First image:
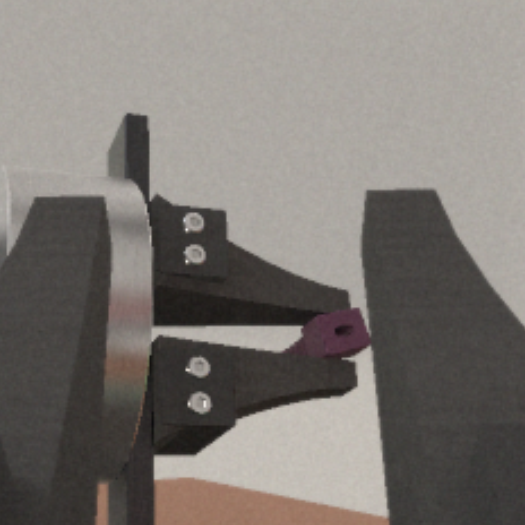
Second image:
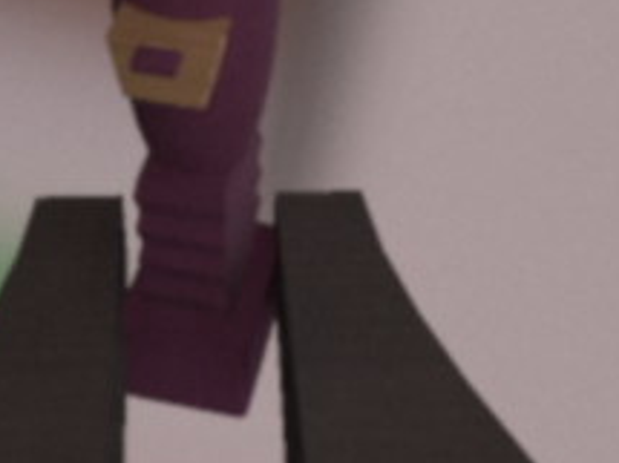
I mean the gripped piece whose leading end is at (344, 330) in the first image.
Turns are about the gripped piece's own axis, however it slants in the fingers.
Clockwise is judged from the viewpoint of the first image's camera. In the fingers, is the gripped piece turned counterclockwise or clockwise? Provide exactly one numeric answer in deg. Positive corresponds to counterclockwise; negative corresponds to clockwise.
16
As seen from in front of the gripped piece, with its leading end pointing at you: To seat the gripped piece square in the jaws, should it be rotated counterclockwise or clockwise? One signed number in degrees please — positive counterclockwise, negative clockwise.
-16
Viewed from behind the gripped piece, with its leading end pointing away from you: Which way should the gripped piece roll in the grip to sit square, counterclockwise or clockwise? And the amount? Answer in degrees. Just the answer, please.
counterclockwise, 16°
